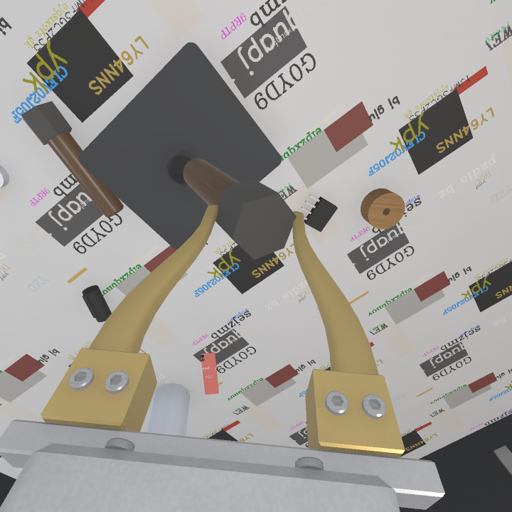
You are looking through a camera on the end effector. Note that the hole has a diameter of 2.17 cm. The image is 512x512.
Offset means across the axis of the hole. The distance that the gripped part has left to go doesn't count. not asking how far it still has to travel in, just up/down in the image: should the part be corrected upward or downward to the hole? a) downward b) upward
a

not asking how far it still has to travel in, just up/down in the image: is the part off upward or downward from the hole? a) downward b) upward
b

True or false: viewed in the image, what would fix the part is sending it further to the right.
False

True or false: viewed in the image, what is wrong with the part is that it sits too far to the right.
True

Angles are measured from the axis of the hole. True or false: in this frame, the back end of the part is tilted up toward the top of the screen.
False

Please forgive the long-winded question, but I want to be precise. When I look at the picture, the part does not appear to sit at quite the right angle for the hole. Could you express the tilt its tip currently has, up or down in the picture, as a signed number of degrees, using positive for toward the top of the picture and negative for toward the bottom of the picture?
+2°

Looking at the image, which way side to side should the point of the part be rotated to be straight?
Right

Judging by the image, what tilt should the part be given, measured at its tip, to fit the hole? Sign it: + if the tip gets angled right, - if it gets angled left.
19°

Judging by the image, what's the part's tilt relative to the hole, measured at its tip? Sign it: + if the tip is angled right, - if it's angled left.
-19°
